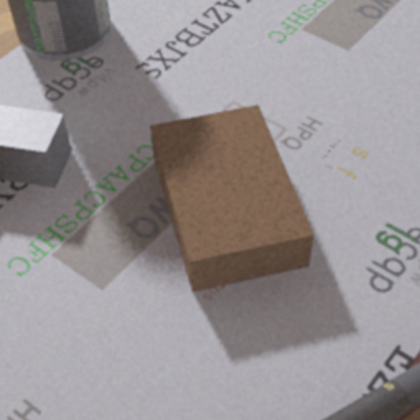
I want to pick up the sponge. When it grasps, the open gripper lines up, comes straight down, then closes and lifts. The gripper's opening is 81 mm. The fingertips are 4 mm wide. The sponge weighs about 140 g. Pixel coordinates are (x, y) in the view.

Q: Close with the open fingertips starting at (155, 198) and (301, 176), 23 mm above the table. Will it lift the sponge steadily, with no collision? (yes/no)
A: yes
